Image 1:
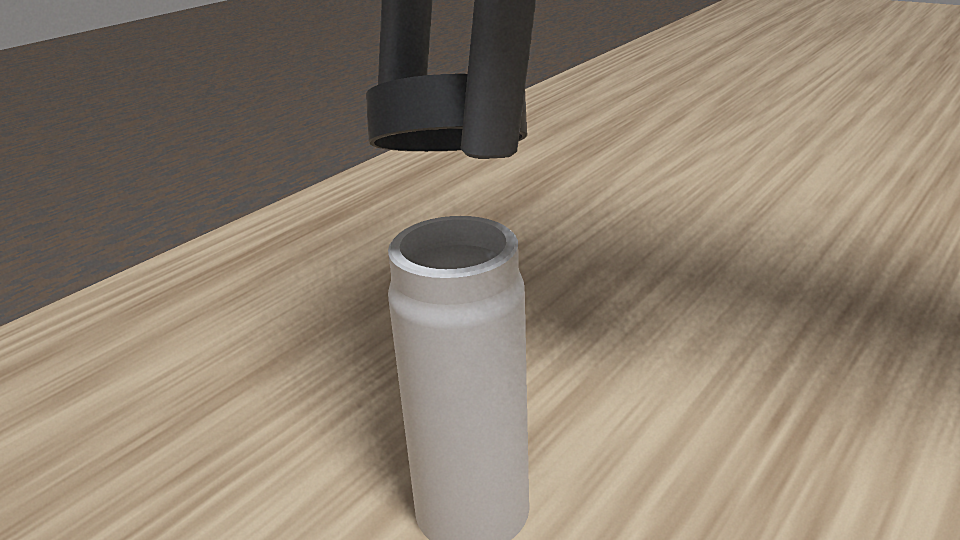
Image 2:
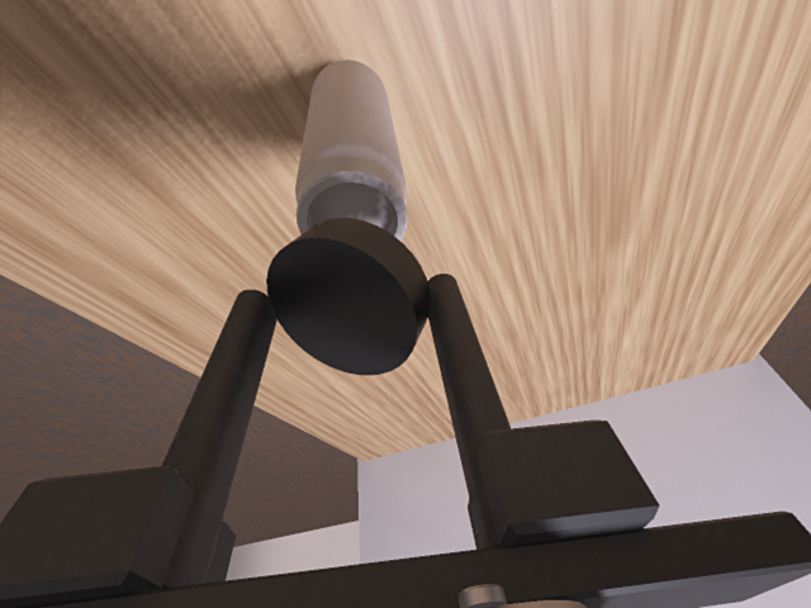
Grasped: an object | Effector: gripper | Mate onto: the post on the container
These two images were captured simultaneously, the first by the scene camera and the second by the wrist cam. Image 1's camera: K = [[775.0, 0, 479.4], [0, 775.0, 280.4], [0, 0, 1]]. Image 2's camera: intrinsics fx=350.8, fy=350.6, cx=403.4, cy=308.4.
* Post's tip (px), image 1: [452, 242]
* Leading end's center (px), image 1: [448, 140]
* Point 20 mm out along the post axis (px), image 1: [448, 178]
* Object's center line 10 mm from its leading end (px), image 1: [446, 102]
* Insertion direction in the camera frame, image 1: [0.05, 0.86, 0.50]
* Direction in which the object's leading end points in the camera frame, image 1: [0.05, 1.00, 0.03]
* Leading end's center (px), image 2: [359, 289]
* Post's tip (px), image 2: [353, 224]
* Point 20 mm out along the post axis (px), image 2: [354, 263]
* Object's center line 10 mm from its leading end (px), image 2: [343, 309]
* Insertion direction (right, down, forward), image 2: [-0.11, -0.76, 0.64]
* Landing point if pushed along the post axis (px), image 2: [357, 223]
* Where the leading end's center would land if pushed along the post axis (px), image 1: [455, 244]
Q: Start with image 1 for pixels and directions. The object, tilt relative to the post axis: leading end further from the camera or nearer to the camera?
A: Nearer
